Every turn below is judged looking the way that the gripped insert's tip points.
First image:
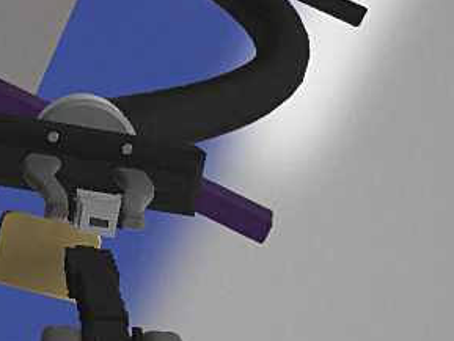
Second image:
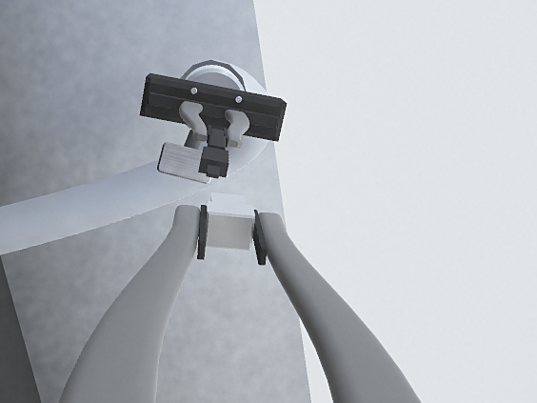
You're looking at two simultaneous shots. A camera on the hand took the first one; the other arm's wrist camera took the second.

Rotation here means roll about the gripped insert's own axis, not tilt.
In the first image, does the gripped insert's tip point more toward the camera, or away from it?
away
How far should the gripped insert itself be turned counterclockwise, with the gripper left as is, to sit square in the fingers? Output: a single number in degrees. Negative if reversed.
0
